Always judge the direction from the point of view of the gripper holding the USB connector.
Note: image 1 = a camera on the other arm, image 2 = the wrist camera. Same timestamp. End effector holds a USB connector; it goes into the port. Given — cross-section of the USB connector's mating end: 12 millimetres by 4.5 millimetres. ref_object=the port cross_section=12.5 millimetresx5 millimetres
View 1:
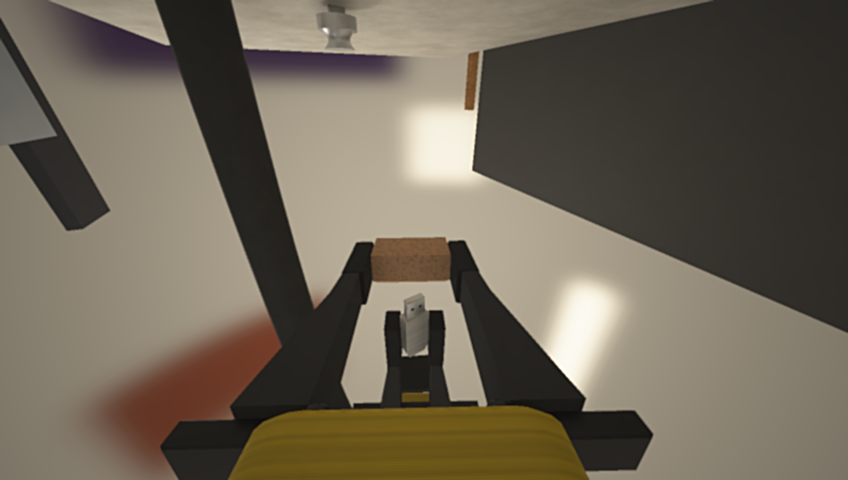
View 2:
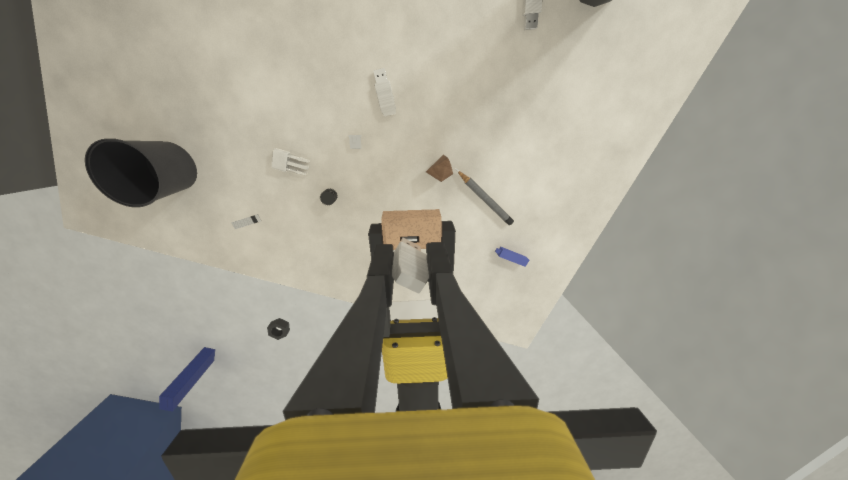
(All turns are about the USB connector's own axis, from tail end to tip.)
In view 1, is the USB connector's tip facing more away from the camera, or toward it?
Toward

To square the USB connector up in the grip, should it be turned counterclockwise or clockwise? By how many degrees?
31.4° counterclockwise

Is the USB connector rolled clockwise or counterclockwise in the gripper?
Clockwise
